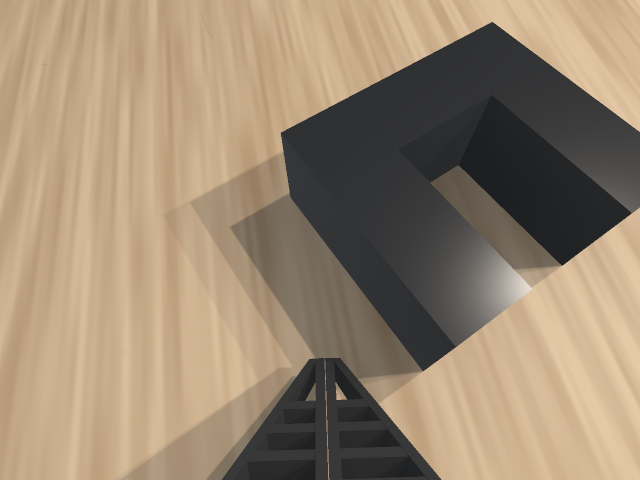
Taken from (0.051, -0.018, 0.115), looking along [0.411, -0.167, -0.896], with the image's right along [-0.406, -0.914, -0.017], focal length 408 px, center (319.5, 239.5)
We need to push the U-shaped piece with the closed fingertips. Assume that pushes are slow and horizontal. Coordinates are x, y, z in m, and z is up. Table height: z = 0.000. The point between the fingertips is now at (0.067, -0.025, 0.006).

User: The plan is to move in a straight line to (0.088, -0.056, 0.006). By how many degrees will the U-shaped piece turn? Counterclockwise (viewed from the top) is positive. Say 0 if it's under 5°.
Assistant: 0
